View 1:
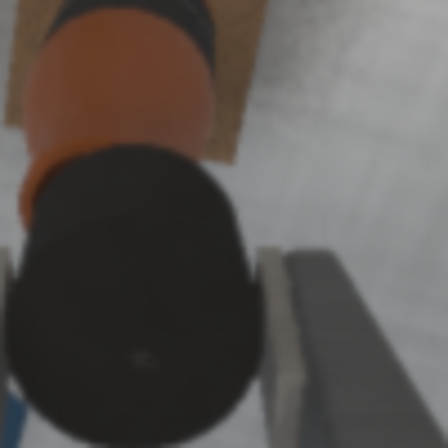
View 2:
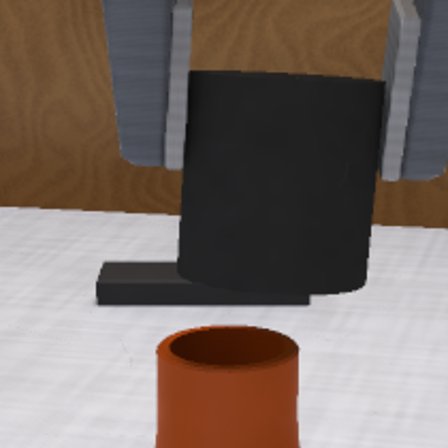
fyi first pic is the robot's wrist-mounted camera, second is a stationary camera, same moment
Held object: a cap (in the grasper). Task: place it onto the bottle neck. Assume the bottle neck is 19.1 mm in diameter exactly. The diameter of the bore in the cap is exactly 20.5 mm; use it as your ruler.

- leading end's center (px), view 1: [134, 245]
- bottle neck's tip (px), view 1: [94, 210]
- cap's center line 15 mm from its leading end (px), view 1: [134, 294]
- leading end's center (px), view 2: [270, 278]
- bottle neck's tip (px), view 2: [227, 346]
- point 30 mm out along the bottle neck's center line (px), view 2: [228, 117]
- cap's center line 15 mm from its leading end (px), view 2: [279, 161]
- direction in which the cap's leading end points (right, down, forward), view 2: [-0.05, 0.95, 0.31]
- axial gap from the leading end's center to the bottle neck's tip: 9.1 mm
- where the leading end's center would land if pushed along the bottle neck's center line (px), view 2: [269, 345]
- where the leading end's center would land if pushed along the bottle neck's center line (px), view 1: [139, 211]
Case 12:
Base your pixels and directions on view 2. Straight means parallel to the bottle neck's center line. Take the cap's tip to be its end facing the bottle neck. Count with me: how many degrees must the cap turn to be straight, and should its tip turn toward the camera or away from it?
7 degrees, away from the camera.
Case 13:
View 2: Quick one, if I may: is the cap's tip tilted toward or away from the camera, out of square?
Toward
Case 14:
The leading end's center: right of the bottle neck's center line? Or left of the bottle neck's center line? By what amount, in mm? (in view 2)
5.6 mm right
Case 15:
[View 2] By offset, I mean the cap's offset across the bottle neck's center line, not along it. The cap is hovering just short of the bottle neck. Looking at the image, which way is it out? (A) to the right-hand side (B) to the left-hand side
A
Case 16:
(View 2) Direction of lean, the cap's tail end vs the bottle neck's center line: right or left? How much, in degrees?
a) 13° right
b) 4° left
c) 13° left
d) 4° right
d
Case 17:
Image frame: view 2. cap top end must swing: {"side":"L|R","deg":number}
{"side":"L","deg":4}
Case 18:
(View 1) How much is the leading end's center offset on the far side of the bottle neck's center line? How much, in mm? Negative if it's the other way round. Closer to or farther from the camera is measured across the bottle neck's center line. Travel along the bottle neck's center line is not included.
-1.1
